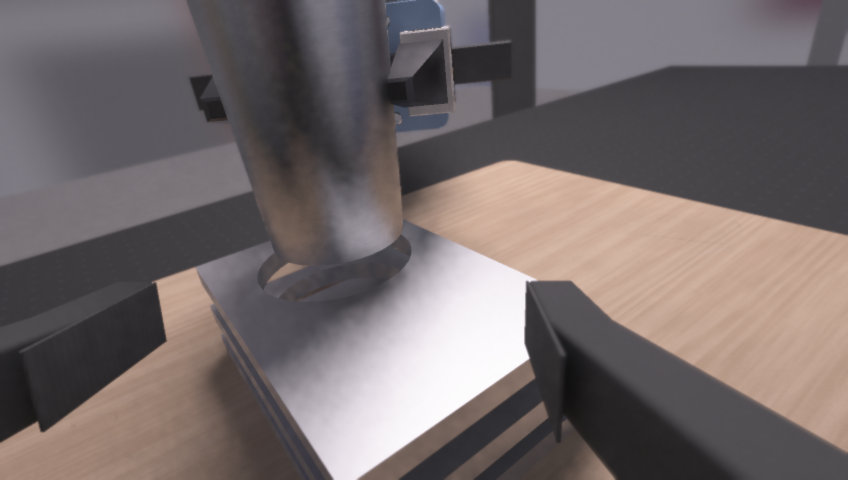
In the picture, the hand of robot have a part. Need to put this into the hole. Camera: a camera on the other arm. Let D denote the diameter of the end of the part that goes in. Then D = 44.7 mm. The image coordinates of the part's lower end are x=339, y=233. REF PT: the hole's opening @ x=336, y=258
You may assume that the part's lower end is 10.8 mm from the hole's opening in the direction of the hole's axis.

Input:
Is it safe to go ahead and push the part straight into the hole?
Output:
Yes. It's lined up and straight, so push it straight in.
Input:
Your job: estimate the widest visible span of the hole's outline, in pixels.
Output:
156 px
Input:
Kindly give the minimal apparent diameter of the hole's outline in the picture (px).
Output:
69 px
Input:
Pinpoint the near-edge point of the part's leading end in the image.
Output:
x=346, y=262
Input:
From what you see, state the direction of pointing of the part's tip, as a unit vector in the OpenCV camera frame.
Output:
[0.11, 0.89, 0.44]
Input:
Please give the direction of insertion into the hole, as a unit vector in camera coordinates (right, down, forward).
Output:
[0.11, 0.89, 0.44]
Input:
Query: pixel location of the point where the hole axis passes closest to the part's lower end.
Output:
x=330, y=231
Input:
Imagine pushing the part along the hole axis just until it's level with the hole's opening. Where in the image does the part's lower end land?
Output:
x=345, y=260
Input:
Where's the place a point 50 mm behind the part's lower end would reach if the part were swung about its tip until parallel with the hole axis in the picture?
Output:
x=308, y=82
